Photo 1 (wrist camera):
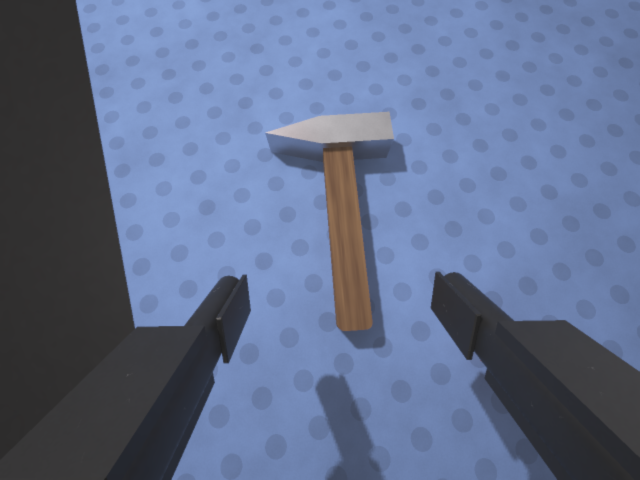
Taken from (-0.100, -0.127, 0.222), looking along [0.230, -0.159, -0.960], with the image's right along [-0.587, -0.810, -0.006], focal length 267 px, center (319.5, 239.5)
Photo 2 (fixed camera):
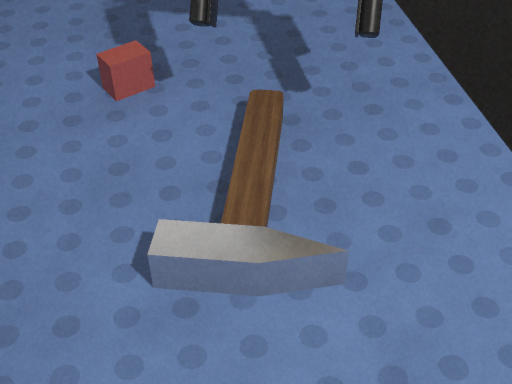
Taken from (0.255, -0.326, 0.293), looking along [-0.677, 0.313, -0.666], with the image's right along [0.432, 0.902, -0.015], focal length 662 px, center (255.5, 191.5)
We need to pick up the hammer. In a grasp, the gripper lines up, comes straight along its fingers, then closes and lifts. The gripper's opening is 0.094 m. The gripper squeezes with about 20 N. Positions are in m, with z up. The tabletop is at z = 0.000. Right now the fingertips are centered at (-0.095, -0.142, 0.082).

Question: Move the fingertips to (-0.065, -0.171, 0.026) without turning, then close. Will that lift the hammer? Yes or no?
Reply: No

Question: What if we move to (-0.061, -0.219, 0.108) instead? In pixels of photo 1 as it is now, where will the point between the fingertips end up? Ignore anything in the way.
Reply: (424, 138)

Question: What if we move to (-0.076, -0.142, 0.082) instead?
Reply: (318, 261)
